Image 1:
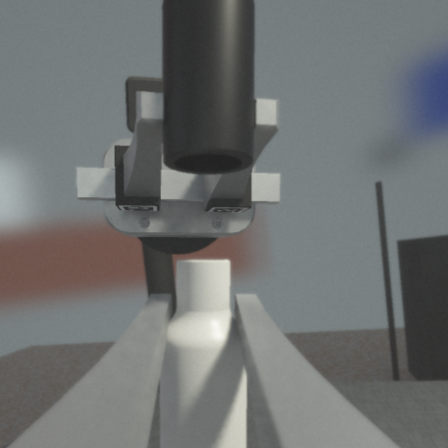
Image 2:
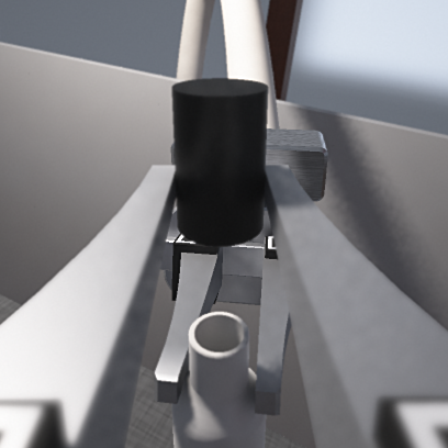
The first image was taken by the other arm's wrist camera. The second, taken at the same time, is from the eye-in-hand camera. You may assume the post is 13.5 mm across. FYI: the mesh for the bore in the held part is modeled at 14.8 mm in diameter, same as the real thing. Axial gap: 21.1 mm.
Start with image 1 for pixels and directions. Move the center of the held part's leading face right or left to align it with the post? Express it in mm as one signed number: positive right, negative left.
-1.2
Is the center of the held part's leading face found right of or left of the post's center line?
Right
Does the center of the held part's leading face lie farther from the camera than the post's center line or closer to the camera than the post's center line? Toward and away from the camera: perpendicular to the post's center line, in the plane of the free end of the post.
Closer
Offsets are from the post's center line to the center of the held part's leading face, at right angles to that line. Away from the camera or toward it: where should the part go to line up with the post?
Away from it
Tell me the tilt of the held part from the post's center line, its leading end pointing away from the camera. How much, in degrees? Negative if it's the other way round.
-1
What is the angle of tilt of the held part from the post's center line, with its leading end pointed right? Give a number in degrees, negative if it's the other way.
0
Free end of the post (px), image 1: [203, 260]
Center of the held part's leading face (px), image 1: [208, 164]
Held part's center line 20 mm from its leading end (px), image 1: [208, 69]
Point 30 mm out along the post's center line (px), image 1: [203, 138]
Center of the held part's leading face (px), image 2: [220, 223]
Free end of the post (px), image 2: [219, 332]
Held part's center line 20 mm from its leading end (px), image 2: [220, 140]
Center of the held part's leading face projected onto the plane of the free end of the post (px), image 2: [220, 300]
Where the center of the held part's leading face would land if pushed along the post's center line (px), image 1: [208, 260]
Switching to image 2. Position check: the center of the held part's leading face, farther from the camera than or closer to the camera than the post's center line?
Farther
